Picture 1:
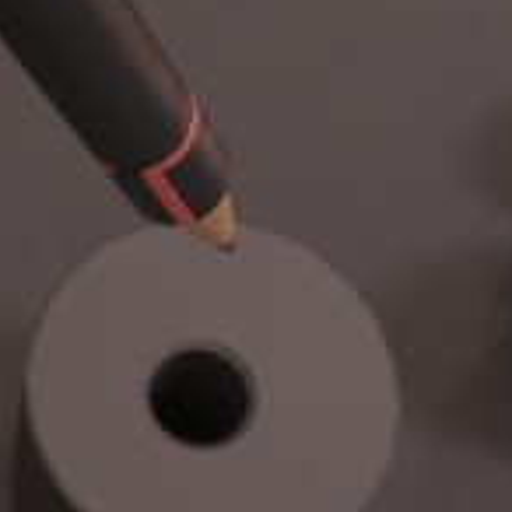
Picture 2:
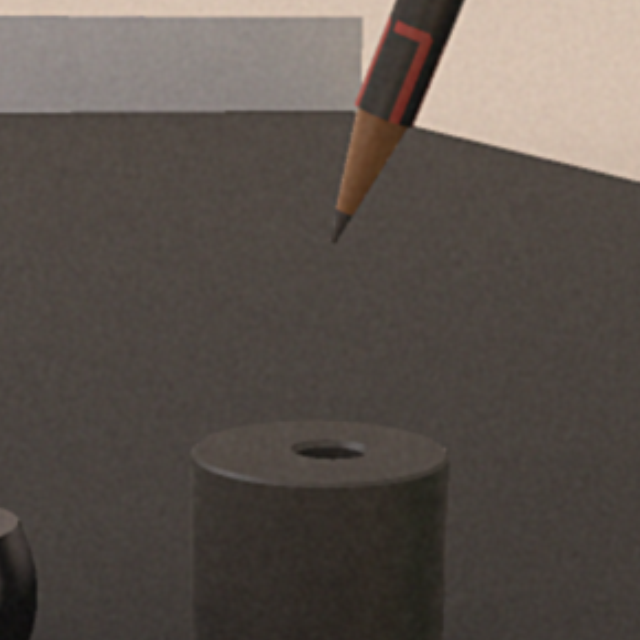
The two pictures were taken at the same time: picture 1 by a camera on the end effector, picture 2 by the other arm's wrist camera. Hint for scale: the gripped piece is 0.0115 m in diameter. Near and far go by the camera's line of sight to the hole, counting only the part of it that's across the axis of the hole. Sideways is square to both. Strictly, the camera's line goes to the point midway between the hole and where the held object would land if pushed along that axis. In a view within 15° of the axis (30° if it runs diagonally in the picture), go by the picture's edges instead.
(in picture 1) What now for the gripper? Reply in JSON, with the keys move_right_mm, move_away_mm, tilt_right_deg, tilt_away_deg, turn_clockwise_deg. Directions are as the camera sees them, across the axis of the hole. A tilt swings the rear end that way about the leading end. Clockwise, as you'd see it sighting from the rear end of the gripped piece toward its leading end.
{"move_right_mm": 1.9, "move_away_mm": -2.7, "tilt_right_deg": 18, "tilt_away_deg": 11, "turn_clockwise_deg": 0}
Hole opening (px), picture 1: [199, 394]
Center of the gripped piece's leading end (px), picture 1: [230, 249]
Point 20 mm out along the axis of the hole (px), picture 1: [218, 338]
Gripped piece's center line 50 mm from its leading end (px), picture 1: [112, 82]
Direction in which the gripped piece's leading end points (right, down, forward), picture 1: [0.35, 0.40, 0.85]
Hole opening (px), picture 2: [330, 449]
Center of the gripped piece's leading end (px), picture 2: [332, 242]
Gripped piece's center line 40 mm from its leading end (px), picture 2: [416, 35]
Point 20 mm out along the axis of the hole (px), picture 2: [332, 346]
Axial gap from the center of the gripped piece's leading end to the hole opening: 40.2 mm
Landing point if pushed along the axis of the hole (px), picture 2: [328, 453]
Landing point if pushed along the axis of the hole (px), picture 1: [191, 371]
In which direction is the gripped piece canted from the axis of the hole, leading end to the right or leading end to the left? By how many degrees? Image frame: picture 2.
Left, 21°
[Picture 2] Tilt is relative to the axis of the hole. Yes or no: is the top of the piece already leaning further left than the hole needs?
no
